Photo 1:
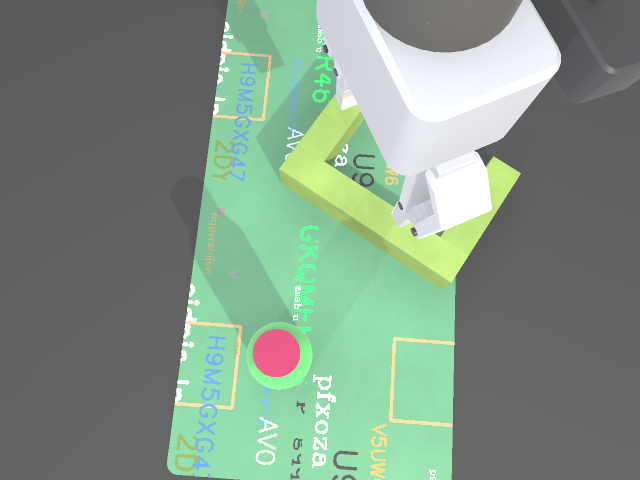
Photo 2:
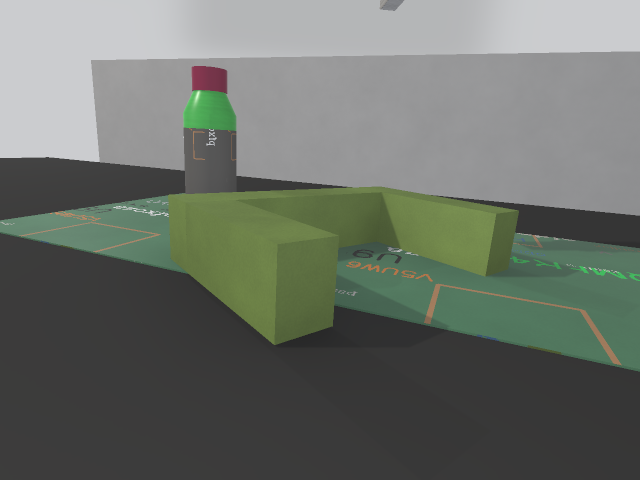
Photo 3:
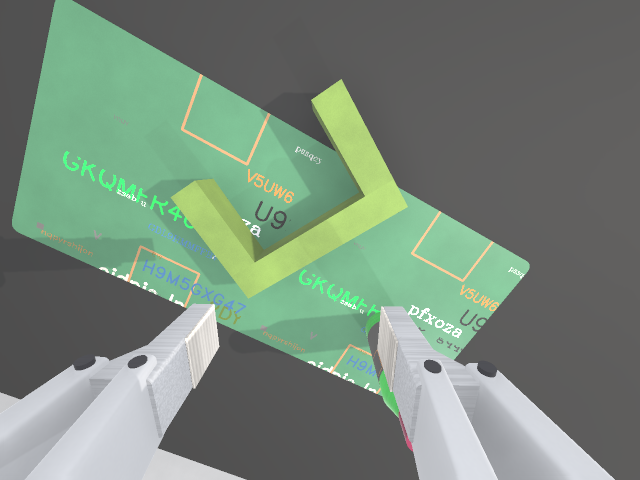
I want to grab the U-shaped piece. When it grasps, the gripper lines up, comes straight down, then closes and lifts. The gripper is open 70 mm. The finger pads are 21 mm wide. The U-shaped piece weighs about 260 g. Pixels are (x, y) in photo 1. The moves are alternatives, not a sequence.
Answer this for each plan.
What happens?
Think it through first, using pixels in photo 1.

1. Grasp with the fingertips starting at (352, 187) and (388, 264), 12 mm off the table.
Way in: a finger hits the U-shaped piece at (342, 182).
Answer: A finger hits the U-shaped piece on the way in.

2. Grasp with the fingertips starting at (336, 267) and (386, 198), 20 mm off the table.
Way in: clear.
The fingers overlap it by 15 mm from their tips.
Width at the pads: 25 mm
Once gripped, the pads press on it head-on.
Weight: about 260 g
Center of mass: (388, 191), 27 mm horizontally from the middle of where it's gripped
The pads can hold that.
Answer: It's held firmly, and lifts cleanly.

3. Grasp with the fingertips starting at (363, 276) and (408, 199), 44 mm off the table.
Way in: clear.
Between the pads: nothing. They close 9 mm short of it.
Answer: The fingers miss it, and close on air.

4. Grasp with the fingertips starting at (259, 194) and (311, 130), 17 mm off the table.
Way in: a finger hits the U-shaped piece at (314, 122).
Answer: A finger hits the U-shaped piece on the way in.
